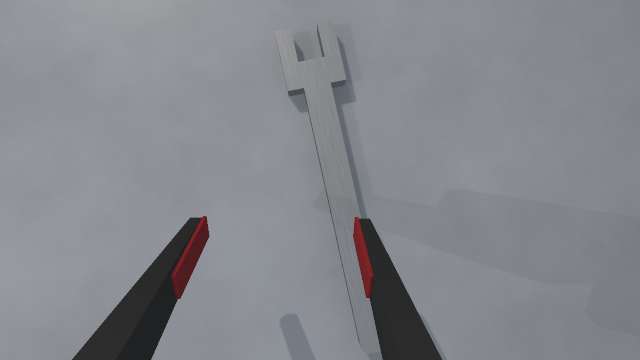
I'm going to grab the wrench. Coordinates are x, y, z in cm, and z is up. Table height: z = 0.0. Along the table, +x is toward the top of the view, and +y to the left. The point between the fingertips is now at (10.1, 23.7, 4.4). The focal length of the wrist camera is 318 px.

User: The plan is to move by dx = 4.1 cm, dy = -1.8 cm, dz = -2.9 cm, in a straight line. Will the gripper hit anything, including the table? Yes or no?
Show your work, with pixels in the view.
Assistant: Path of the gripper's tip: (281, 226) to (321, 143)
Height above the table: 4.4 cm to 1.6 cm
Nothing is in the way.
Answer: No
